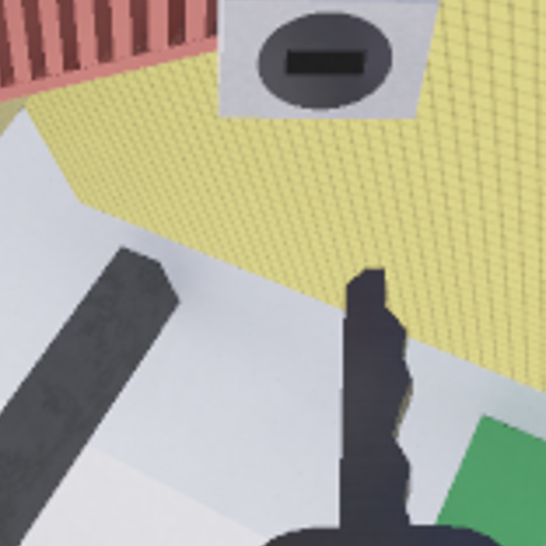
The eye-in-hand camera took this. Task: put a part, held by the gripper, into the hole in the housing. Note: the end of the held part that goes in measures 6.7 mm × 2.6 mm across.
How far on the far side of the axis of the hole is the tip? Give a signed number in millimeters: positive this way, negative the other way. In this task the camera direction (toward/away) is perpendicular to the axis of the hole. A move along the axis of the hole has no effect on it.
30.6
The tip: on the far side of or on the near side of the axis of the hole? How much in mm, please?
far side, 30.6 mm
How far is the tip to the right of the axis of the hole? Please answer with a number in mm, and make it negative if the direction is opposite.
2.5
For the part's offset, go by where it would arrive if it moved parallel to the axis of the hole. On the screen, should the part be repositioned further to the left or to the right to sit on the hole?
It should be repositioned further to the left.
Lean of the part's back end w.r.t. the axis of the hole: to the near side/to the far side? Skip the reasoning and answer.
near side
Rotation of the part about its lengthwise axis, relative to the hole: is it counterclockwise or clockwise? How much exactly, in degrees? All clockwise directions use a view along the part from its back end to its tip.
counterclockwise, 7 degrees
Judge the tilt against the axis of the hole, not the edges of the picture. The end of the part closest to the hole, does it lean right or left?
It leans right.
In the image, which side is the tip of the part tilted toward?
Right
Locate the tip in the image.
[375, 276]
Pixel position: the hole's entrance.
[325, 62]
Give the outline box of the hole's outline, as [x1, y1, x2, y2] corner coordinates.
[284, 49, 366, 75]
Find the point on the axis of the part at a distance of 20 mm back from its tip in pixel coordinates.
[377, 415]
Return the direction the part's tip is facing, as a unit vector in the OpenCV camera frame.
[-0.01, -0.43, 0.90]
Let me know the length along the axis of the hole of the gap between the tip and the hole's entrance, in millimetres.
3.5 mm
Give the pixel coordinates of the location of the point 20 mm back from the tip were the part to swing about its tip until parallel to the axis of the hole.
[398, 450]
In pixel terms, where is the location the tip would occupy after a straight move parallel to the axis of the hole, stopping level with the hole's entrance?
[372, 250]
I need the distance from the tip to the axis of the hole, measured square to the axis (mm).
30.7 mm
